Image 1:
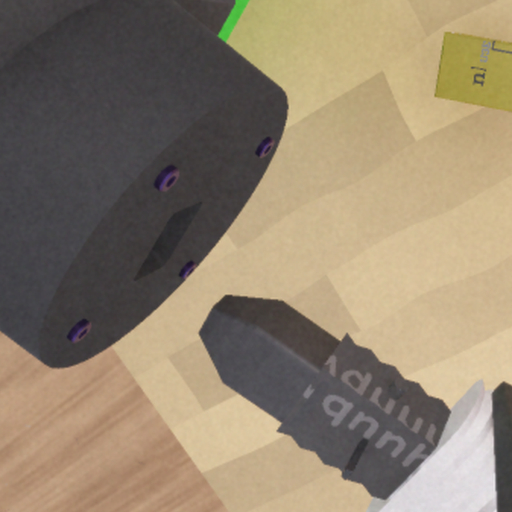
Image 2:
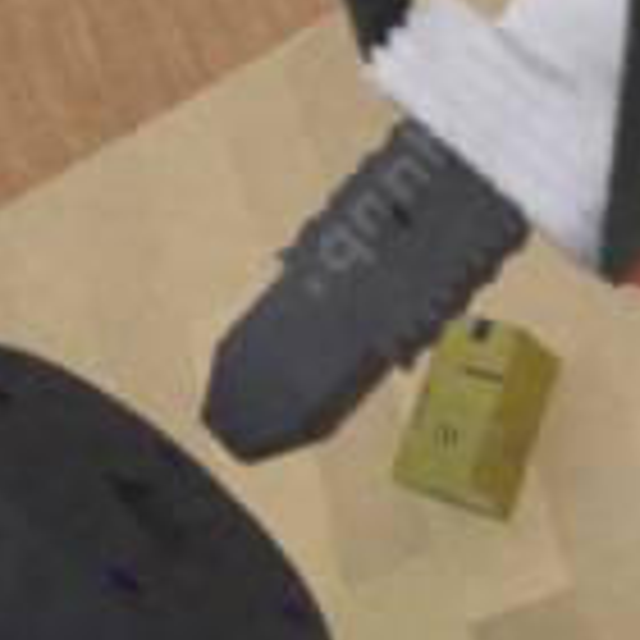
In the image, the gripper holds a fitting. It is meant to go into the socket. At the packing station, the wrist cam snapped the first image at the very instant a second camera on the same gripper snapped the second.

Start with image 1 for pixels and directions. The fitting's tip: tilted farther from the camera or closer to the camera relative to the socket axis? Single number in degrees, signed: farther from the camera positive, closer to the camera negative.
-1
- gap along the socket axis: 15.3 mm
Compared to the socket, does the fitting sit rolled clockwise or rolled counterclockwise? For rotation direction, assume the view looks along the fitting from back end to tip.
counterclockwise
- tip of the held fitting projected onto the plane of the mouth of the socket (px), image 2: (145, 530)
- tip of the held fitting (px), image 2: (225, 443)
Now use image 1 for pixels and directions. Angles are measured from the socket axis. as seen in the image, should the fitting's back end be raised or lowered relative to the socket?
it should be lowered.
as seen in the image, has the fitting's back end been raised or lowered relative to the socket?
it's been raised.
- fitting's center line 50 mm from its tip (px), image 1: (430, 464)
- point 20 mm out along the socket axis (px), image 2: (258, 410)
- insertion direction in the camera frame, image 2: [-0.68, 0.73, 0.04]
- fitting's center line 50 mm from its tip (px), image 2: (488, 156)
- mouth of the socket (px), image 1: (168, 241)
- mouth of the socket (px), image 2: (157, 519)
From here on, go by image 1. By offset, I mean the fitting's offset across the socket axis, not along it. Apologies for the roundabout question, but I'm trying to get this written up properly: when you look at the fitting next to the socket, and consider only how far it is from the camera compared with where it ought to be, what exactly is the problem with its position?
It's too close to the camera
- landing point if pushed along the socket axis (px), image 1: (145, 262)
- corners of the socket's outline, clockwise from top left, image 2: (98, 468), (151, 485), (215, 570), (162, 557)
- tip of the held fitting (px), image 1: (212, 313)
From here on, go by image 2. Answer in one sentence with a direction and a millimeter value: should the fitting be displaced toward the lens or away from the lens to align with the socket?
It should be displaced 6.2 mm away from the lens.
